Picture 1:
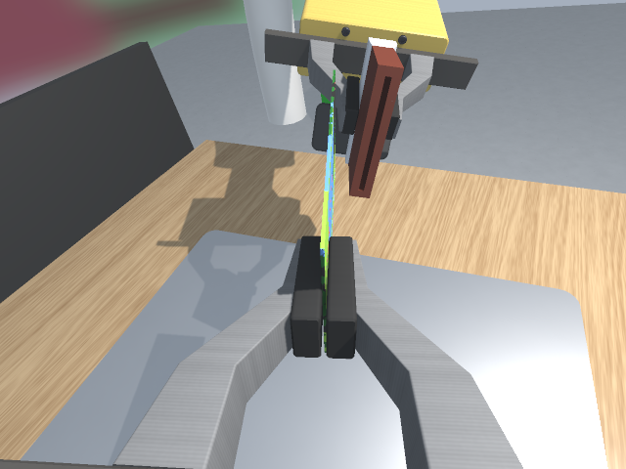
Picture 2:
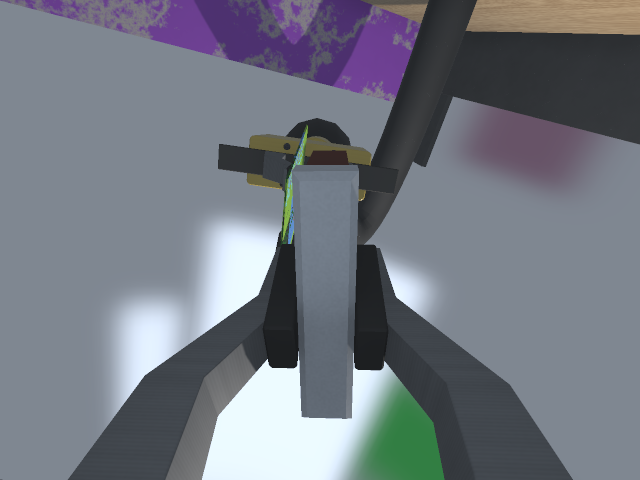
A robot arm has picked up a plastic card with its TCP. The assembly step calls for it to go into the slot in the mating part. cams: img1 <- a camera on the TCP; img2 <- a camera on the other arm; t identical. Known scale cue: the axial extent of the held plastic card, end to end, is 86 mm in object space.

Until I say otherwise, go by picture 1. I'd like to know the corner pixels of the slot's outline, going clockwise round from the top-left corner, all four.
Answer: (385, 76), (392, 77), (363, 191), (358, 190)
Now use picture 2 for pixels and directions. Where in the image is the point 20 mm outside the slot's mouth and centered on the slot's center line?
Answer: (330, 224)
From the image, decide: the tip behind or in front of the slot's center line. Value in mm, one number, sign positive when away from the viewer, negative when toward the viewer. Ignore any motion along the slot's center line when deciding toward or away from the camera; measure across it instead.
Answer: 9.1
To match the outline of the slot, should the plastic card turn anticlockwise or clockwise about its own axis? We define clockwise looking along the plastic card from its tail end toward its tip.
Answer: Clockwise
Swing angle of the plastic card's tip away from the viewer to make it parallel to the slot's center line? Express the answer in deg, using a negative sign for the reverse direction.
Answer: -9
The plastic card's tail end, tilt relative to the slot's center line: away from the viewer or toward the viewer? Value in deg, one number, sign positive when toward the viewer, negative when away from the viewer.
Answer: 9
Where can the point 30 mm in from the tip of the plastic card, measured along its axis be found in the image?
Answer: (291, 211)
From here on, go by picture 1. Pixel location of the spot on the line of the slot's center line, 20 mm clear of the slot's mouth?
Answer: (376, 160)
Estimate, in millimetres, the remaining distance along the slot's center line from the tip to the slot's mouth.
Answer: 9.2 mm
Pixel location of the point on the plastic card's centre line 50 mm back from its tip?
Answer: (329, 216)
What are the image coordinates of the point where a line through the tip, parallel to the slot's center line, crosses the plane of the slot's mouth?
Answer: (334, 124)
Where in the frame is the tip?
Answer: (334, 133)
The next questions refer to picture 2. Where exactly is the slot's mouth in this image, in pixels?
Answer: (329, 242)
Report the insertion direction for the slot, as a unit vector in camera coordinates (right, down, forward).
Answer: [-0.05, 0.36, -0.93]
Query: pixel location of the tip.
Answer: (281, 244)
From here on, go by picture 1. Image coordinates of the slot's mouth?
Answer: (373, 140)
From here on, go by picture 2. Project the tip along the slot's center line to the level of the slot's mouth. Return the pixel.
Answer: (277, 254)
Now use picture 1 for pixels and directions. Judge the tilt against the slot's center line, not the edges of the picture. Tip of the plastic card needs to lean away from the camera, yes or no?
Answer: Yes
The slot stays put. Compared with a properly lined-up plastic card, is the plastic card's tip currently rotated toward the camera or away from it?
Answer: The tip is rotated 9° toward the camera.
